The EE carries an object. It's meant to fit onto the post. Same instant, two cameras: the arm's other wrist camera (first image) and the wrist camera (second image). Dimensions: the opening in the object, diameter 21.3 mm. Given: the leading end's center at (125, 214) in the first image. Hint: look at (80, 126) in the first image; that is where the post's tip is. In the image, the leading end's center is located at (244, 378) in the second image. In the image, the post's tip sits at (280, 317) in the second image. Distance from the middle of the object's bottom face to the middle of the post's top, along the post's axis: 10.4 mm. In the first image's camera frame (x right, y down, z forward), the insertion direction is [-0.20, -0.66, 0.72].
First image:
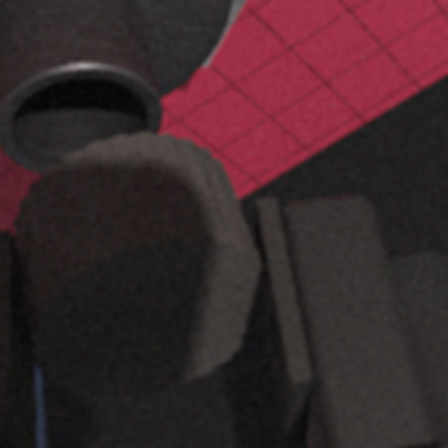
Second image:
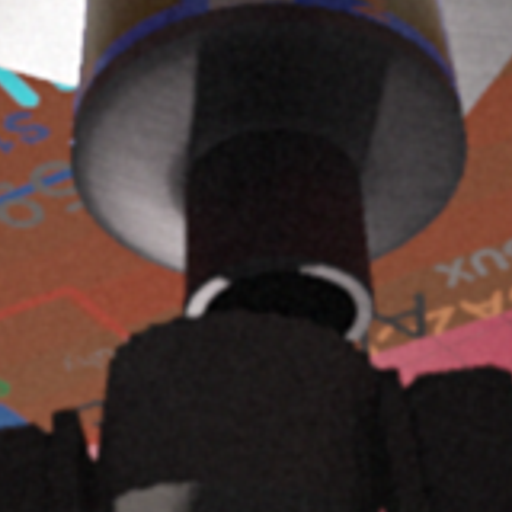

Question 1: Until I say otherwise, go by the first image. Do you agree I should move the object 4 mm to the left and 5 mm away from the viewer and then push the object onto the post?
No. That move goes the wrong way. Tilt the object's tail end 5° to the left and 4° away from the viewer, pivoting on its leading end. Shift the object 4 mm to the left and 5 mm toward the viewer. Then guide it straight on.
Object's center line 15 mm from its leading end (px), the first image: (153, 316)
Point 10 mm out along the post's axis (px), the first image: (88, 189)
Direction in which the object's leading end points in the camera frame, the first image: [-0.28, -0.59, 0.76]
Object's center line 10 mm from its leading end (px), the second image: (238, 475)
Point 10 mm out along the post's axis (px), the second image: (284, 399)
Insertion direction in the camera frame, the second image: [-0.08, -0.74, 0.66]
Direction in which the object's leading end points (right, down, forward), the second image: [0.01, -0.79, 0.61]
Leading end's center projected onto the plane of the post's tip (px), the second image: (241, 291)
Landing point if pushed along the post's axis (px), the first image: (115, 149)

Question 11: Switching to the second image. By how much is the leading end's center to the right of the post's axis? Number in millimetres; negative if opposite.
-4

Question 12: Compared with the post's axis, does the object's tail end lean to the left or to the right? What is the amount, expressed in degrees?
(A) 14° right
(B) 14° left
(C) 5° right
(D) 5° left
D
